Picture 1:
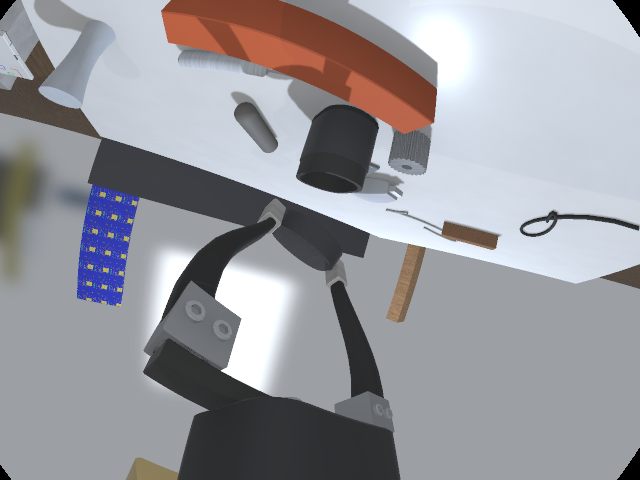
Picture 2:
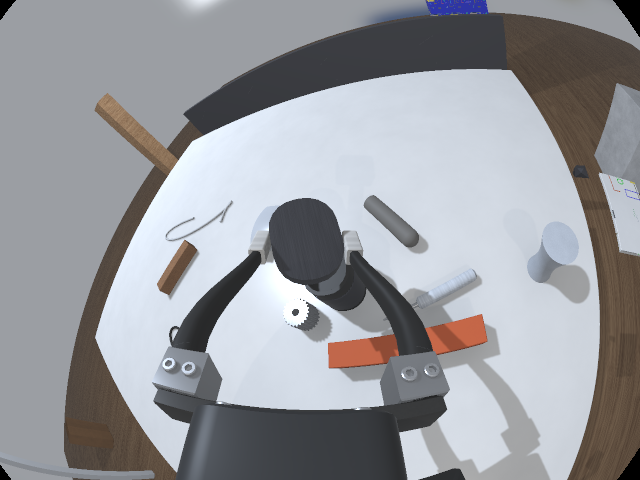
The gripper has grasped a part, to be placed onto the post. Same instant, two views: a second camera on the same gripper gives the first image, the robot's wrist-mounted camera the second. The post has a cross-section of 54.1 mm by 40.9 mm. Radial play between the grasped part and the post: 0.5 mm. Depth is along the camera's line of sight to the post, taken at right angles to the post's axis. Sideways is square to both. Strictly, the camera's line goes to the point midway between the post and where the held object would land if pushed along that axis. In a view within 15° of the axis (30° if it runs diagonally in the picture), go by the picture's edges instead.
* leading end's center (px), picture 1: [310, 235]
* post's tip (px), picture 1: [327, 183]
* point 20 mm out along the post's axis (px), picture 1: [319, 210]
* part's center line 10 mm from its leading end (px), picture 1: [301, 247]
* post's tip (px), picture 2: [325, 264]
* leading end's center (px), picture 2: [306, 243]
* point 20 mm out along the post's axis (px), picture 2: [314, 253]
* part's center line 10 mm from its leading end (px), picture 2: [305, 236]
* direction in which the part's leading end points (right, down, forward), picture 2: [0.00, 0.42, 0.91]
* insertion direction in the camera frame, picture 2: [0.44, 0.47, 0.77]
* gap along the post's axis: 39.2 mm
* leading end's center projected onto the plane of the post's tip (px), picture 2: [328, 265]
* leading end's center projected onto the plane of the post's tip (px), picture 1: [325, 181]
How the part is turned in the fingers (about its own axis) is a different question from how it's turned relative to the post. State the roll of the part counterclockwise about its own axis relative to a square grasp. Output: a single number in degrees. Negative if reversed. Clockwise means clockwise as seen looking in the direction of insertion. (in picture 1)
13
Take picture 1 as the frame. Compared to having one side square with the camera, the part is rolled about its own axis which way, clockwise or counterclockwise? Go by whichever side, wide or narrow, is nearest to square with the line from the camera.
clockwise
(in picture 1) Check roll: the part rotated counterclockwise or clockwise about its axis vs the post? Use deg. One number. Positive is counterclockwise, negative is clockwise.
14
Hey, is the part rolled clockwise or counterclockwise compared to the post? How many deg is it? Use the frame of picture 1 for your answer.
counterclockwise, 14°
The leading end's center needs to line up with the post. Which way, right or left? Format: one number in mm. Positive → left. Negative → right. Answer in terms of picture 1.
-1.6
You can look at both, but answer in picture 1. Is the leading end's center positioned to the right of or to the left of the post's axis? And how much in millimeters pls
left, 1.6 mm
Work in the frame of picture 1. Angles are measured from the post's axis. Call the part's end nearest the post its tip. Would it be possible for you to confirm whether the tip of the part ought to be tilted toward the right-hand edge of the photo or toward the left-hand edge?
It ought to be tilted toward the left-hand edge.
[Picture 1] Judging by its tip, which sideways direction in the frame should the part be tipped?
Left
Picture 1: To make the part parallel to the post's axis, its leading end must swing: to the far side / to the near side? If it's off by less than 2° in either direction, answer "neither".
near side
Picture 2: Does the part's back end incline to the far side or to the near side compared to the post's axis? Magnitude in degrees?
near side, 22°
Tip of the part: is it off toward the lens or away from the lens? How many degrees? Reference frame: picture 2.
Away from the lens, 22°
